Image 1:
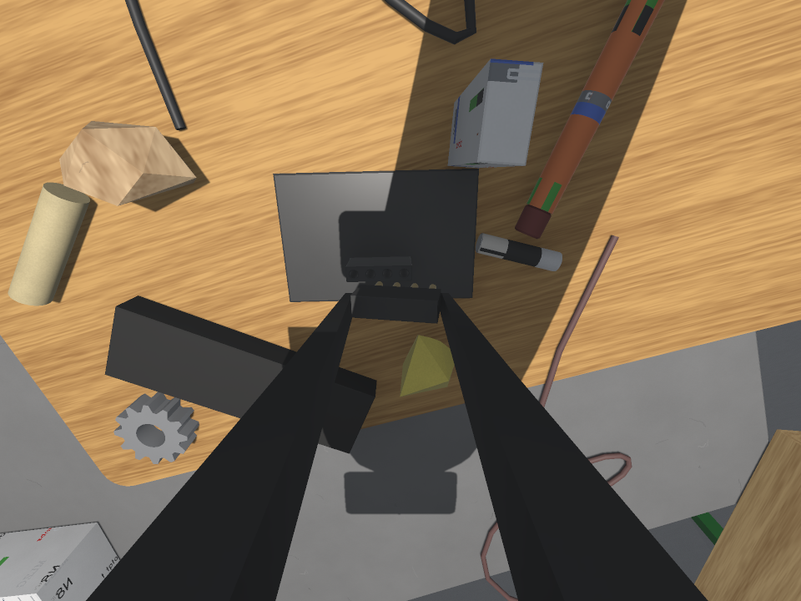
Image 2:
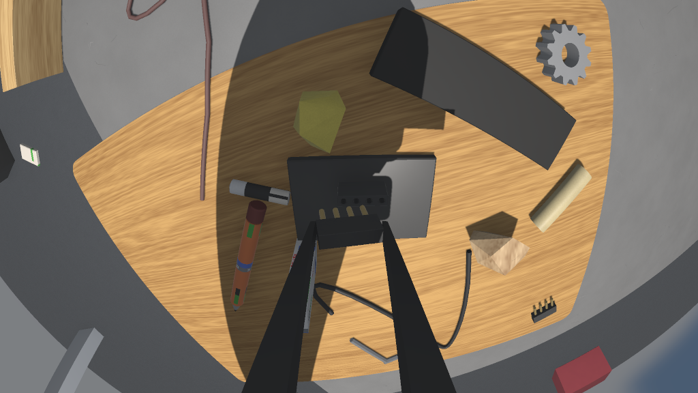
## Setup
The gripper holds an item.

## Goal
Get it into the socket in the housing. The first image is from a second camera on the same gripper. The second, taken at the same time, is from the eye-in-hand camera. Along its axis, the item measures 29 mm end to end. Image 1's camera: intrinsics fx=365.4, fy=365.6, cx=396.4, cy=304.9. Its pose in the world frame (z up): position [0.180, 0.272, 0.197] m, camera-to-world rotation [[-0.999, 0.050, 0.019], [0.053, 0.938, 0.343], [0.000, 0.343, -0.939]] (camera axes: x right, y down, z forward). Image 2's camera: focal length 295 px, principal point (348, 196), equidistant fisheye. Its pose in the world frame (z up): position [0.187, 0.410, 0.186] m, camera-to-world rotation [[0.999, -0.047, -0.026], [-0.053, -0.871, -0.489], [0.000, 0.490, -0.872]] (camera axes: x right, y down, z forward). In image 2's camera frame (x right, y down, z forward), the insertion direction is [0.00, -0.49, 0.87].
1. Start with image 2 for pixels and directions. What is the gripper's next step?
Swing the item's tail end 10° to the left, pivoting on its leading end. Move the item 12.6 mm to the right and 2.4 mm away from the viewer. Then guide it straight in.
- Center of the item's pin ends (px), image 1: (405, 286)
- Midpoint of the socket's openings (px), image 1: (378, 273)
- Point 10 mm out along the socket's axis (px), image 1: (377, 279)
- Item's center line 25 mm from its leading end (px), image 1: (395, 305)
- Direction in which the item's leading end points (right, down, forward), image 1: [0.18, -0.35, 0.92]
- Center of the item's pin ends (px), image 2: (342, 209)
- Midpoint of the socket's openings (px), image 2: (362, 201)
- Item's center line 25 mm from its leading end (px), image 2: (350, 234)
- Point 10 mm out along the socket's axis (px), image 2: (363, 209)
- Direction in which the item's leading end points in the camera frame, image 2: [-0.18, -0.47, 0.86]
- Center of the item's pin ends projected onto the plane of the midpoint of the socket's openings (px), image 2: (342, 198)
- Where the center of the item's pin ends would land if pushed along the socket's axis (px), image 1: (405, 278)
